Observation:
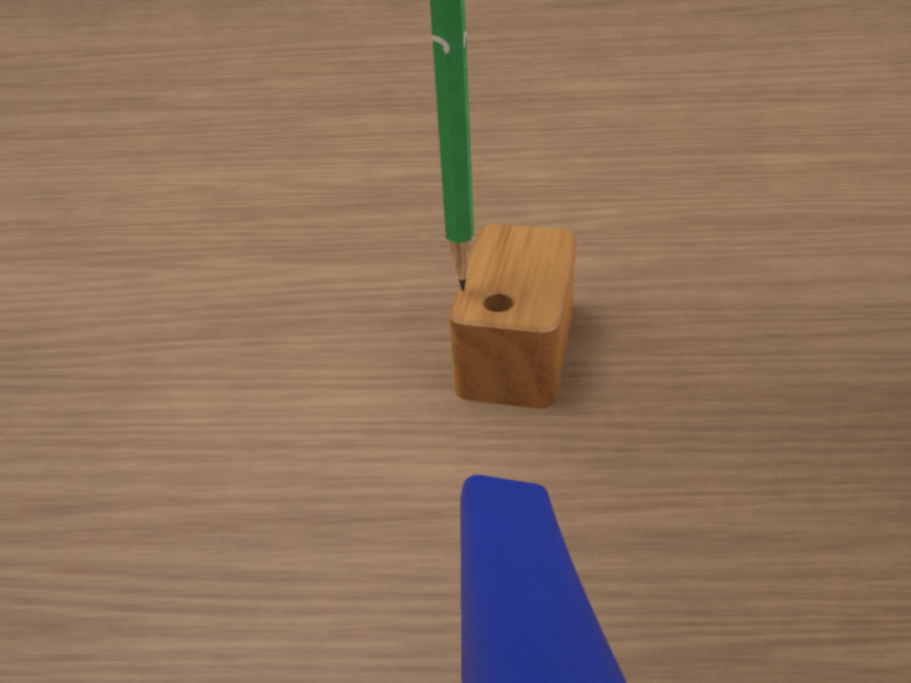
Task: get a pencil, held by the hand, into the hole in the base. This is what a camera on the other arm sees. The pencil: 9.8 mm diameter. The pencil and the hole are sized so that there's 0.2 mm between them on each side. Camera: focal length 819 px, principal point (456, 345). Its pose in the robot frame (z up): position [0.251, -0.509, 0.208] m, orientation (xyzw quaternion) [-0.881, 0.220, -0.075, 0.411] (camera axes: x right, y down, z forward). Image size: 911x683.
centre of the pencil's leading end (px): (463, 290)
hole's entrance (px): (498, 301)
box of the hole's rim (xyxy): [483, 292, 513, 310]
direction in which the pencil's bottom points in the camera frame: [0.05, 0.76, 0.65]
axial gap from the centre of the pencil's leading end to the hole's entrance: 1.1 mm
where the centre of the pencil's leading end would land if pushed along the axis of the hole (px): (463, 293)
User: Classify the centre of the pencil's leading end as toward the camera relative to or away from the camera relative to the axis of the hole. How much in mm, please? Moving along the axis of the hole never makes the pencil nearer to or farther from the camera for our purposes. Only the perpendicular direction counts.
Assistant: 5.4 mm away
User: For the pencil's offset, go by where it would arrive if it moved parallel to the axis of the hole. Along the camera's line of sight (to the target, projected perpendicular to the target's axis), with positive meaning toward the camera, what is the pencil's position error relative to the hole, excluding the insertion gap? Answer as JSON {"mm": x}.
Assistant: {"mm": -5.4}
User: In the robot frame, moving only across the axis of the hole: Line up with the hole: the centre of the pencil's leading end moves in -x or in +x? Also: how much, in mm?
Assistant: 8.3 mm +x
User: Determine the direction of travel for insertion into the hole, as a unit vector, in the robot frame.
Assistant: [0.00, 0.00, -1.00]
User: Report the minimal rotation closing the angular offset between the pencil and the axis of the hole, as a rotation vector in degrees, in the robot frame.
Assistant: [0, 0, 0]
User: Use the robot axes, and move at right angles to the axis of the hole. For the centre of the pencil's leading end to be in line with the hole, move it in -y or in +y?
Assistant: -y
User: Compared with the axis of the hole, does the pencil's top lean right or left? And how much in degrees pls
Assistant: 0°
